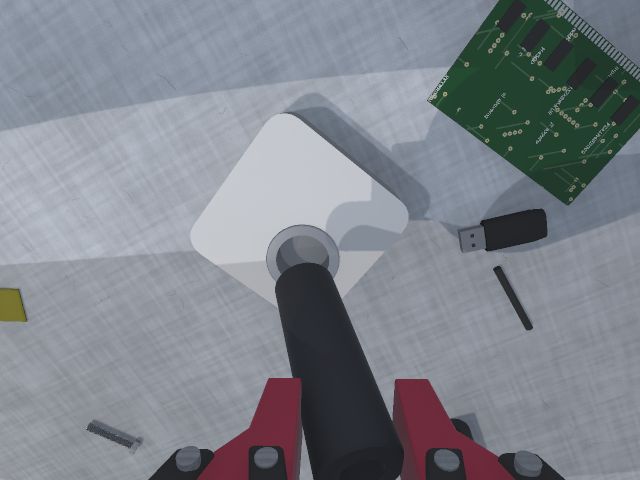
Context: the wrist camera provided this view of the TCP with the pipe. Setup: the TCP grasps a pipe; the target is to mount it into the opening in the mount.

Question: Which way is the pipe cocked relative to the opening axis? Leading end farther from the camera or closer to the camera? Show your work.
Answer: Leading end at (304, 287)
50 mm back along its center line: (339, 401)
If it were straight, that would be at (294, 373)
The difference has a component of 29.2 px farther from the camera
At about 3.19 px/mm, that's 29.2 / 3.19 = 9.2 mm
Its back end leans asin(9.2 / 50) = 11° that way, so its leading end points closer to the camera
Final answer: closer

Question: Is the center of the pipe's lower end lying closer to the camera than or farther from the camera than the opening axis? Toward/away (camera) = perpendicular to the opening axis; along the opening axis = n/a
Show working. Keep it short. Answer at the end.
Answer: Leading end at (304, 287), opening at (302, 260)
Gap along the axis ≈ 40.8 mm
Pushed straight in, it lands at (308, 249)
Its miss has a component of 12.2 px closer to the camera
Scale that way ≈ 2.01 px/mm
Offset = 12.2 / 2.01 = 6.1 mm
Final answer: closer

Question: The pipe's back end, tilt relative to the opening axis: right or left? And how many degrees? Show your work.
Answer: Leading end at (304, 287)
50 mm back along its center line: (339, 401)
If it were straight, that would be at (294, 373)
The difference has a component of 49.4 px right
At about 3.87 px/mm, that's 49.4 / 3.87 = 12.8 mm
Its back end leans asin(12.8 / 50) = 15° that way, so its leading end points left
Final answer: 15° right

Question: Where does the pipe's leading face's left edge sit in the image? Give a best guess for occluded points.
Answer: (275, 288)

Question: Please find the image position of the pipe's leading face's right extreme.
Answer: (333, 286)

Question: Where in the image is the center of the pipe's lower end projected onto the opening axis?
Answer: (296, 301)

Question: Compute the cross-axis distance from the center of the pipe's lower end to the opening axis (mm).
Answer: 6.5
